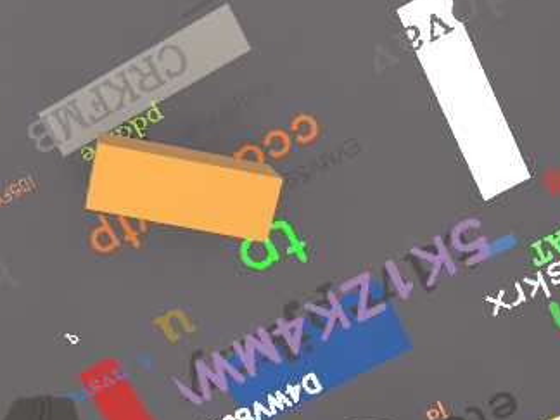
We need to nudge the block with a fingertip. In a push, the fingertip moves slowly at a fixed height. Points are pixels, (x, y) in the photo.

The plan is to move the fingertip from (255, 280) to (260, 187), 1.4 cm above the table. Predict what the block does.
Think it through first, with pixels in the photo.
In the photo, it goes mostly up.
The center of mass is at (180, 185).
The push's line passes right of the center of mass.
Pushing up, right of the center of mass, turns it counterclockwise.
Answer: It slides, and turns counterclockwise by about 25° (seen from above).
